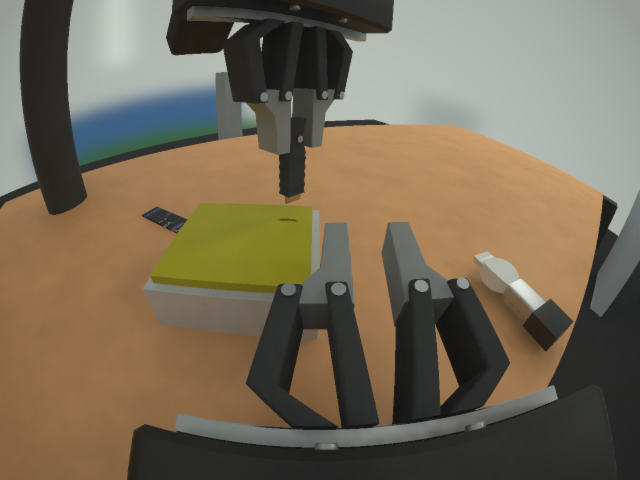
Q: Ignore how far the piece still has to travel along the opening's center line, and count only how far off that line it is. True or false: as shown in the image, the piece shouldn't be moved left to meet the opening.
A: False
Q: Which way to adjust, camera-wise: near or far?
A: Near.
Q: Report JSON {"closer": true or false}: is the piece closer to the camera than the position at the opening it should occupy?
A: {"closer": false}
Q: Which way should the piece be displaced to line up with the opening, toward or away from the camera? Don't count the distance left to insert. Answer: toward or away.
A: toward
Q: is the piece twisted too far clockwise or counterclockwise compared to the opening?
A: counterclockwise
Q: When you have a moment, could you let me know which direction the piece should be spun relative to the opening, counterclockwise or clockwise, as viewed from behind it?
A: Clockwise
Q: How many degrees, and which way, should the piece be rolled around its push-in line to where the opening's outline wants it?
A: 45° clockwise.
